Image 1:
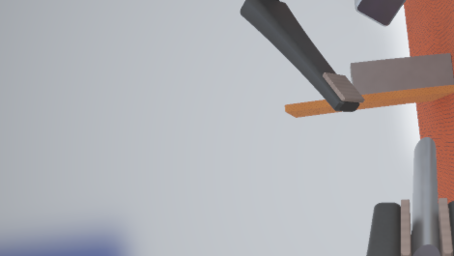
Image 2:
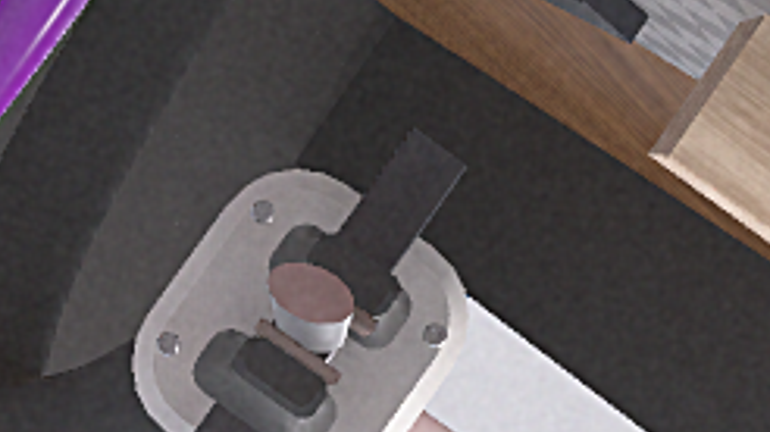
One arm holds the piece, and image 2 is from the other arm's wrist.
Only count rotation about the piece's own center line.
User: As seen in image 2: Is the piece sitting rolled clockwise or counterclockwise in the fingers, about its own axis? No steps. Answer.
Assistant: counterclockwise
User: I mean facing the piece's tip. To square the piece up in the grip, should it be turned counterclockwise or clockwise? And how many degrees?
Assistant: clockwise, 12°
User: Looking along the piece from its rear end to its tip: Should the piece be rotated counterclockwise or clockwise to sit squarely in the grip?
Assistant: counterclockwise
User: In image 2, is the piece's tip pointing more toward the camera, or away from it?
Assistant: toward
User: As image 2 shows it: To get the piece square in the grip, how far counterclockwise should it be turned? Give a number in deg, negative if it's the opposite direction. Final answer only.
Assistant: -12
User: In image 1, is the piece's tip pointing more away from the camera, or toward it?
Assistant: away
